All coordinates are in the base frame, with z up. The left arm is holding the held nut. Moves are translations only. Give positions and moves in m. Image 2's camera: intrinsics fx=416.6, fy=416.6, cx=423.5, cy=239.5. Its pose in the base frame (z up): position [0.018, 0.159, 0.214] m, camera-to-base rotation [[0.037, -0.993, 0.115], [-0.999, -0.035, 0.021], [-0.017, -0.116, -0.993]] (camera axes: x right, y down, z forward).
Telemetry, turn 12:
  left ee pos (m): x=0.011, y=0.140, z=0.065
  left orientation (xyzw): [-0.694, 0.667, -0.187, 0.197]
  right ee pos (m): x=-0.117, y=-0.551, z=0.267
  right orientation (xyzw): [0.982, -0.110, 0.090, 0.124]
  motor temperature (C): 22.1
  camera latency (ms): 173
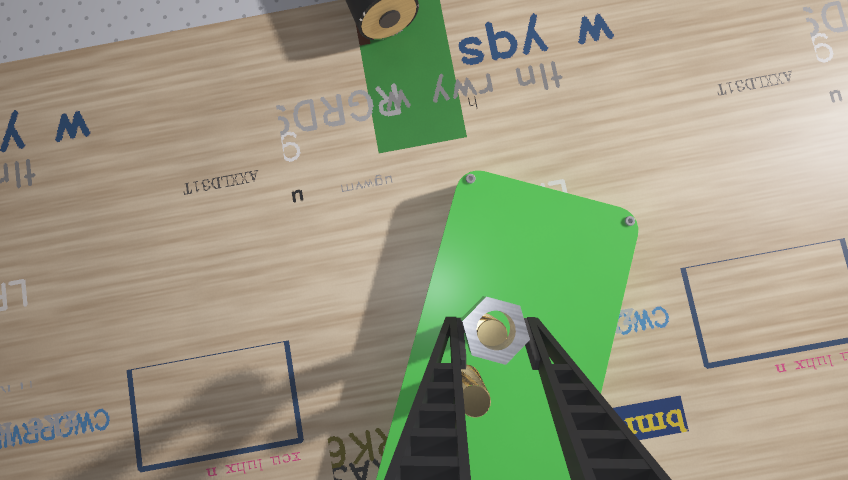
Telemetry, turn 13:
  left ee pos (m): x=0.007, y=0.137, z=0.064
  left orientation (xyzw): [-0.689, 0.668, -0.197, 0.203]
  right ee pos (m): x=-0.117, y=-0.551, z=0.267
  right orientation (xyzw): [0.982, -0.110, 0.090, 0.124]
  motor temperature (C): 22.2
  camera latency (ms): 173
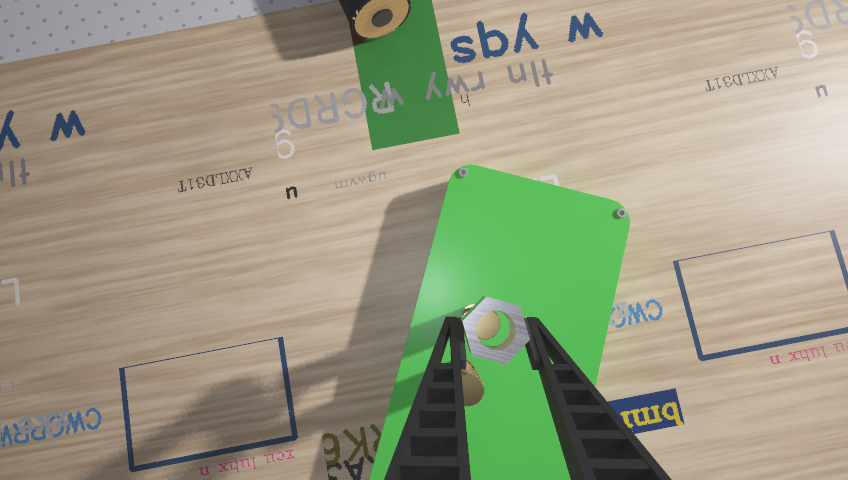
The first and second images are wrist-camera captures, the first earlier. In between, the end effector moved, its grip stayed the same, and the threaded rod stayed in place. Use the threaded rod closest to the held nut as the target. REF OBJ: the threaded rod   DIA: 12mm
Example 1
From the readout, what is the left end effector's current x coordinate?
0.007 m

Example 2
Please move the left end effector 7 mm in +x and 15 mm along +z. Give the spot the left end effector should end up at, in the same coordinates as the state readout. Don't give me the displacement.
x=0.014, y=0.137, z=0.079

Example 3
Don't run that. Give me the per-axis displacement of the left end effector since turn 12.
x=-0.004, y=-0.003, z=-0.001
